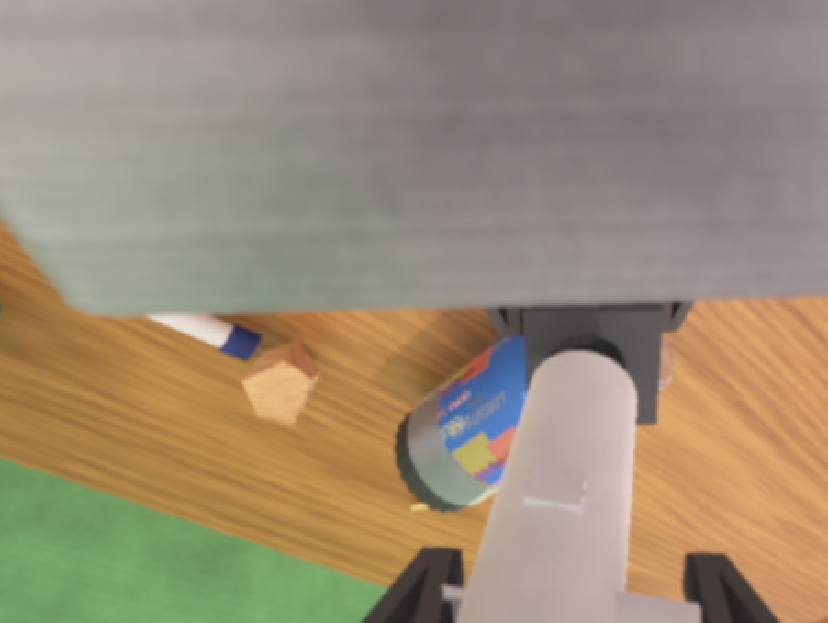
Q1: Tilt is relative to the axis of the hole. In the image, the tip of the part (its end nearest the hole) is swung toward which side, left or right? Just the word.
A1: right

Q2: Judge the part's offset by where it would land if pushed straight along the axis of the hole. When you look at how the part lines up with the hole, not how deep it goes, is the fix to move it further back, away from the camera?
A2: Yes
